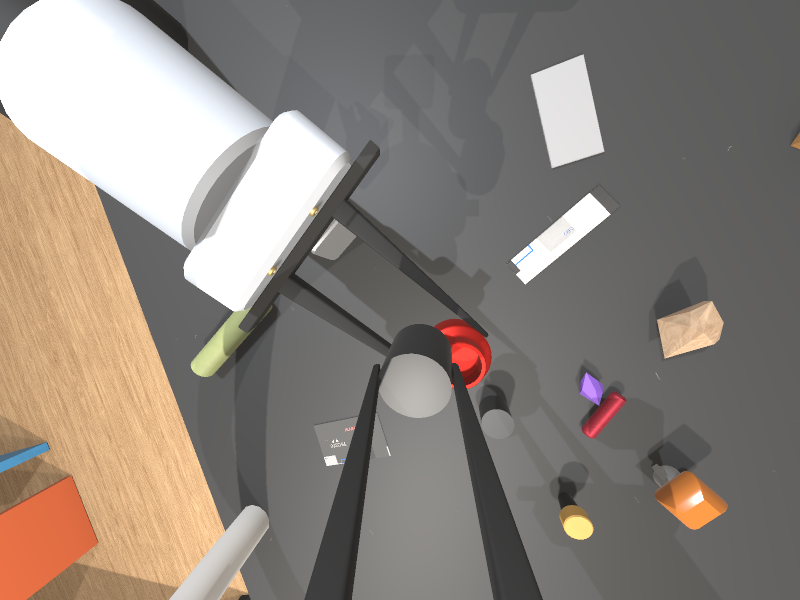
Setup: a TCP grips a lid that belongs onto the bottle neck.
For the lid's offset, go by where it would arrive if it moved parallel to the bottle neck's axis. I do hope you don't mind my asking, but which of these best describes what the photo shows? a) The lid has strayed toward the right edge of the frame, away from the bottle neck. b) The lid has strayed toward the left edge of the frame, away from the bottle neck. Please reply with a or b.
b
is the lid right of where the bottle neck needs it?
no
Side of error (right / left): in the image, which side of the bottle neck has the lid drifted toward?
Left
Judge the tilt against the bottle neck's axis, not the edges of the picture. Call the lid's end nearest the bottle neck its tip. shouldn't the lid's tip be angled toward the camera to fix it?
no
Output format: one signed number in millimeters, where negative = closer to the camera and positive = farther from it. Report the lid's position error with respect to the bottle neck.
-13
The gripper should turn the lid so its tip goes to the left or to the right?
So the tip goes to the left.
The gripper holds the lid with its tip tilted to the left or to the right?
The tip is tilted to the right.
